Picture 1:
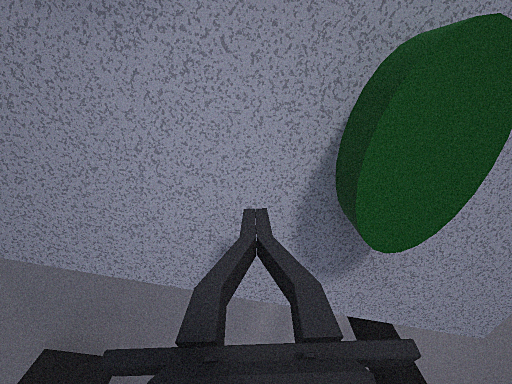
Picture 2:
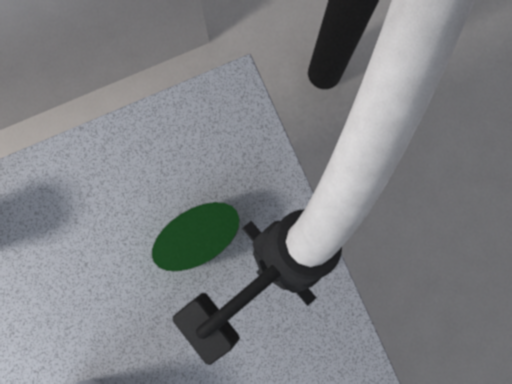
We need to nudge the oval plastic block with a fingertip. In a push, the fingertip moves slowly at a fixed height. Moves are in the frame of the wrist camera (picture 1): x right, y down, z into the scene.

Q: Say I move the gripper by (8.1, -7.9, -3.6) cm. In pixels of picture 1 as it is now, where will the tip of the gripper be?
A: (427, 58)

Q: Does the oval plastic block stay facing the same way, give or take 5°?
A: No
